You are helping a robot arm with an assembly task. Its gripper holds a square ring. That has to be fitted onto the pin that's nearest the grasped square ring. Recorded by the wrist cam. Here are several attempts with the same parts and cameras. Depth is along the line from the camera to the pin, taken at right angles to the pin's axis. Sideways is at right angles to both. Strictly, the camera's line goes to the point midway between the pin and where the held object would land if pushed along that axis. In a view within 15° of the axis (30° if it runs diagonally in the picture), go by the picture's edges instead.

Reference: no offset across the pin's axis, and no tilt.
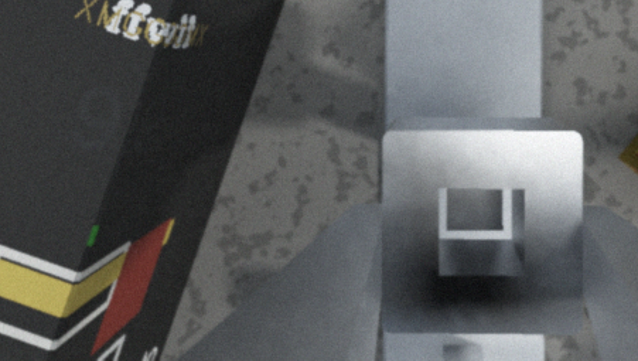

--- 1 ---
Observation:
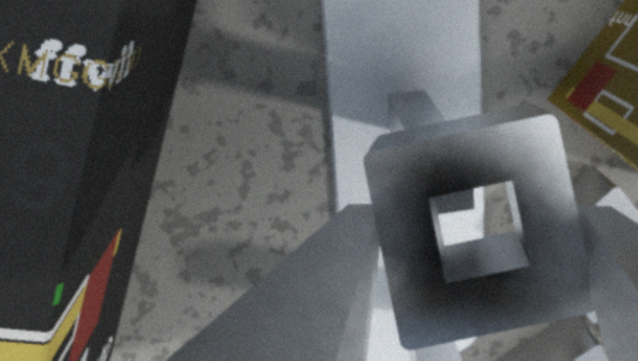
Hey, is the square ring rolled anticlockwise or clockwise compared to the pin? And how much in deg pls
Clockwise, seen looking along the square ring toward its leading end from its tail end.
anticlockwise, 9°
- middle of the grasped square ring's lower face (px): (472, 202)
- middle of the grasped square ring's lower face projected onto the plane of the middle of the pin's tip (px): (463, 186)
